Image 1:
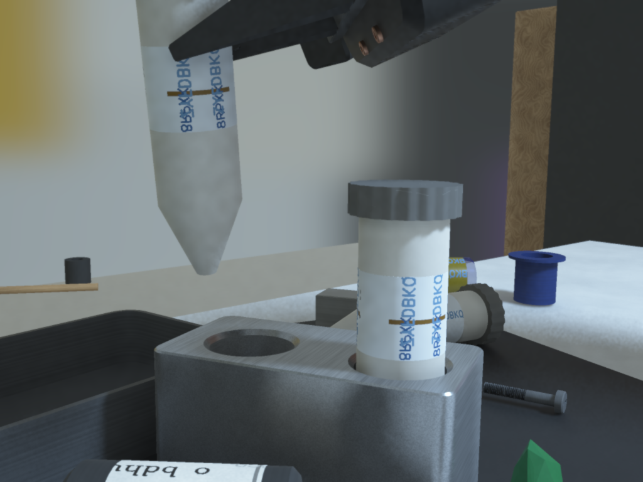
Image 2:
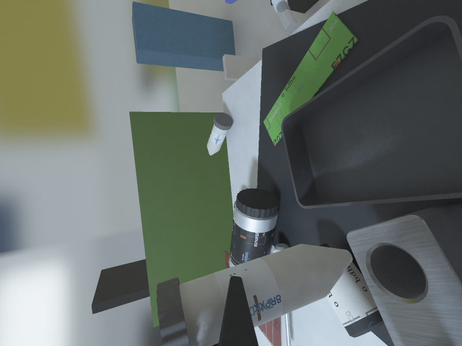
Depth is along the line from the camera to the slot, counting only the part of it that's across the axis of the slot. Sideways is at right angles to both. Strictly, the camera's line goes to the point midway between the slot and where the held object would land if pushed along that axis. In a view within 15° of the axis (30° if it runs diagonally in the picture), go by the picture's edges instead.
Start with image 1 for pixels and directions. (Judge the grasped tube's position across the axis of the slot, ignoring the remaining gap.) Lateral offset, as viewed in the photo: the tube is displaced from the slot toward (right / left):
Left

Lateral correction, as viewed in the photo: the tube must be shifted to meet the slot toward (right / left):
Right

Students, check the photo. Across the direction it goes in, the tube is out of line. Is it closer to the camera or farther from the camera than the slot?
Farther

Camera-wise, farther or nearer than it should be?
Farther

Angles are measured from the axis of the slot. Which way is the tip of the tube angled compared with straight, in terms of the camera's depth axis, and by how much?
Away from the camera, 9°

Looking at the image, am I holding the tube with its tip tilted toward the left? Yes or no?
No
